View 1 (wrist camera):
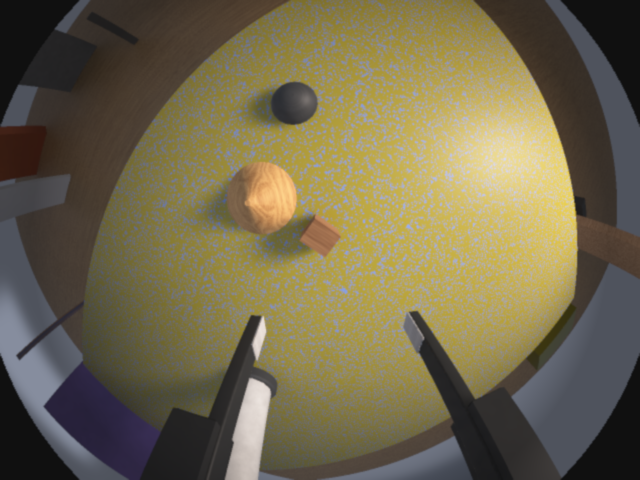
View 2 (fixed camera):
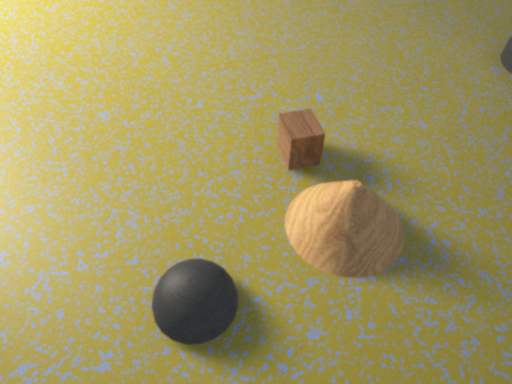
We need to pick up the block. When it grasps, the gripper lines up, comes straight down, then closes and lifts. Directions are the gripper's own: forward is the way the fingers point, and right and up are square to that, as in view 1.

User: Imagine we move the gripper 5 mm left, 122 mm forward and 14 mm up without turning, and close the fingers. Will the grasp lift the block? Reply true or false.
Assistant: true

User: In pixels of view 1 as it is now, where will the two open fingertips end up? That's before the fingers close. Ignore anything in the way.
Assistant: (285, 238) and (359, 238)

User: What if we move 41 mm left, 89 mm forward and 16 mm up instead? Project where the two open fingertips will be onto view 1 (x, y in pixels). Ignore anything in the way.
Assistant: (242, 247) and (326, 247)

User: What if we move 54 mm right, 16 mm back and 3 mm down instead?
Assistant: (368, 347) and (486, 325)

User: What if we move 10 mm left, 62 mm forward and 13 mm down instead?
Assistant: (271, 289) and (365, 288)

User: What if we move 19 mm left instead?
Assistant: (233, 321) and (373, 322)

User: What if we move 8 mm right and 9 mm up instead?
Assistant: (276, 311) and (419, 305)

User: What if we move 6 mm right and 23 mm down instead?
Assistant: (280, 352) and (406, 346)

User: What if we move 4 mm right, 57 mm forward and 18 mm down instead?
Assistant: (286, 298) and (381, 296)

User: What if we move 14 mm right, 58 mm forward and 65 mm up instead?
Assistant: (295, 194) and (403, 196)
